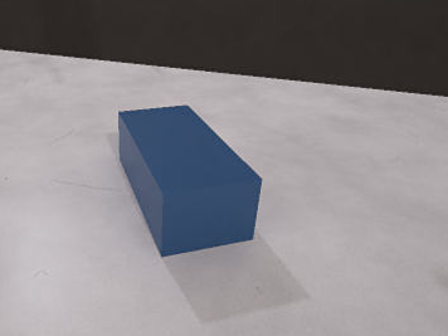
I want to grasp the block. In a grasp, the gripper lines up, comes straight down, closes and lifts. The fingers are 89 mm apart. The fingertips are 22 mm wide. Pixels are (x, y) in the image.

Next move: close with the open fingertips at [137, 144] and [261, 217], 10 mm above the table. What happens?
A finger hits the block on the way in.
